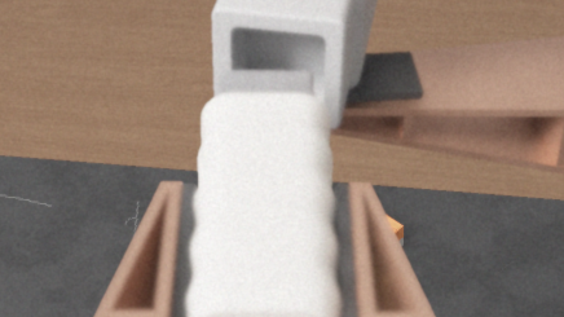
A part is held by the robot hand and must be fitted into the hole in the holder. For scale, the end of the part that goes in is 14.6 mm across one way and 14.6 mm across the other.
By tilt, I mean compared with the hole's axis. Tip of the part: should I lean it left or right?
Right.

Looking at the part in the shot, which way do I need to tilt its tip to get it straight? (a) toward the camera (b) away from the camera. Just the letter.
a

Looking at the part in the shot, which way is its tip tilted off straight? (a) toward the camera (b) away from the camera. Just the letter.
b

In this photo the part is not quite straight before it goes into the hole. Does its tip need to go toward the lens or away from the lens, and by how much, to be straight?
Toward the lens, 3°
